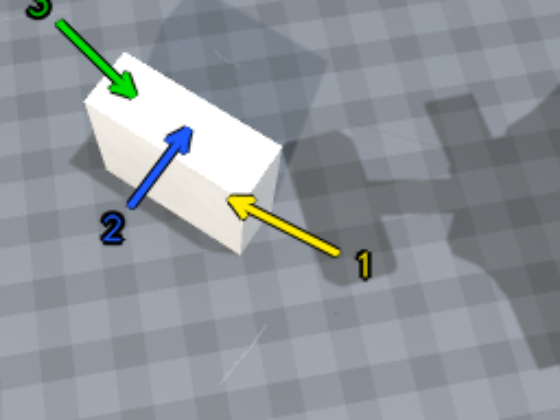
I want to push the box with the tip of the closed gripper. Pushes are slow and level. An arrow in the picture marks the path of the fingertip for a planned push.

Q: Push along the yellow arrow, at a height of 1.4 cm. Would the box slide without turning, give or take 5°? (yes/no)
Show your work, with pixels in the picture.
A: The push goes from (336, 252) to (232, 199).
In the picture, it goes mostly left.
The center of mass is at (185, 159). Projected to the push's height, it's at (187, 177).
The push's line passes through the center of mass.
Pushing left, through the center of mass, slides it with almost no turn.
Answer: yes
